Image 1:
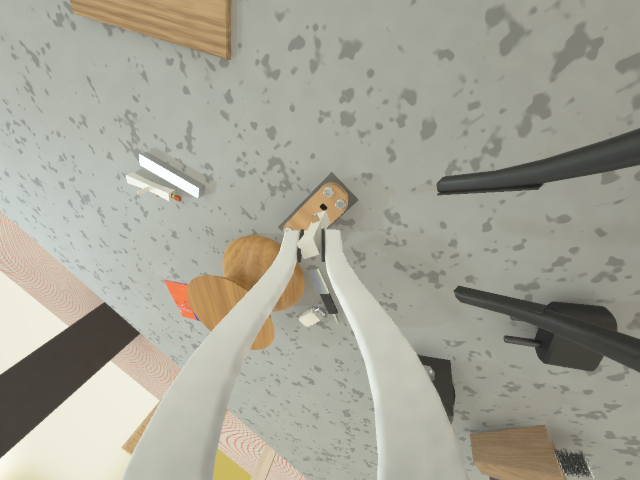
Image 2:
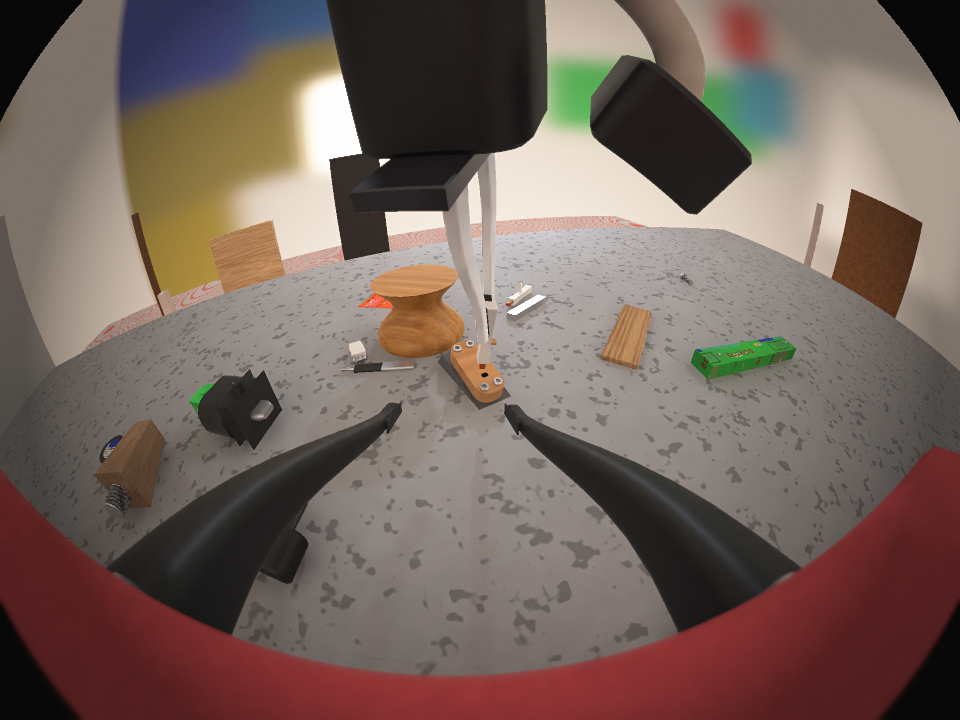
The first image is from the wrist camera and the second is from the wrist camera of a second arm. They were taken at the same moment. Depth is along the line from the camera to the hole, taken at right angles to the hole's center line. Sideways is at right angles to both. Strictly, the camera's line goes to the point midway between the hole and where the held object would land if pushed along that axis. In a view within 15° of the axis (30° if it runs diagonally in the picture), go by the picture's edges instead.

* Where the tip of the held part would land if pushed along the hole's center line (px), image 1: (325, 211)
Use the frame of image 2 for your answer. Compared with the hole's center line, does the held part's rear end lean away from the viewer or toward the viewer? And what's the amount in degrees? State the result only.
Toward, 1°
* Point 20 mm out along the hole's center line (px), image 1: (317, 217)
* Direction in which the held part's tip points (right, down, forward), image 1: [0.14, -0.37, 0.92]
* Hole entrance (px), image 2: (484, 374)
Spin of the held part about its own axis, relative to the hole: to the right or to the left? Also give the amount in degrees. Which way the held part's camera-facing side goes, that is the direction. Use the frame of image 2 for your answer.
Hard to tell from this view: probably between 37° left and 1° right. I'd look again from closer, or from another side.
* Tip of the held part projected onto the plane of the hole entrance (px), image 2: (480, 375)
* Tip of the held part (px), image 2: (482, 367)
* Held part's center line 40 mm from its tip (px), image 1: (311, 242)
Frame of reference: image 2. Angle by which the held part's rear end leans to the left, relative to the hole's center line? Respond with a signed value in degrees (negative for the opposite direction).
1
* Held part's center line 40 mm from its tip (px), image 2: (488, 314)
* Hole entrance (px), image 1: (323, 207)
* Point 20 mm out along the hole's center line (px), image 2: (488, 351)
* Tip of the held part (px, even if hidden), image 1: (324, 214)
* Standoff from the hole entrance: 7.2 mm
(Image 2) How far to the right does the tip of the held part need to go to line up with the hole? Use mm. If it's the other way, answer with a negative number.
2.2
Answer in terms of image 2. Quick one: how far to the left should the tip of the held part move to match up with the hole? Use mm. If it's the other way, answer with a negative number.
-2.2
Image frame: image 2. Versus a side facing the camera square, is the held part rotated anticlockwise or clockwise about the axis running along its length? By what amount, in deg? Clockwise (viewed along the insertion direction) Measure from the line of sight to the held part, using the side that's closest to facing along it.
Can't tell exactly from this view: probably between 24° clockwise and 28° anticlockwise. A closer look or another angle would help.
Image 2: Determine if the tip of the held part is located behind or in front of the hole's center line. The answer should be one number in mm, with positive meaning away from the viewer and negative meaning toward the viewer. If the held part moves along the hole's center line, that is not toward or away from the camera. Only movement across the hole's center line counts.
-1.0
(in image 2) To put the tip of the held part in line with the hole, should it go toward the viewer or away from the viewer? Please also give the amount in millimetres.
Away, 1.0 mm
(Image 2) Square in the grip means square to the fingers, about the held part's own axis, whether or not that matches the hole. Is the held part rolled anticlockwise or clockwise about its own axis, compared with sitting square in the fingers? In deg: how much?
Hard to tell from this view: somewhere between 13° clockwise and 25° anticlockwise. I'd look again from closer, or from another side.
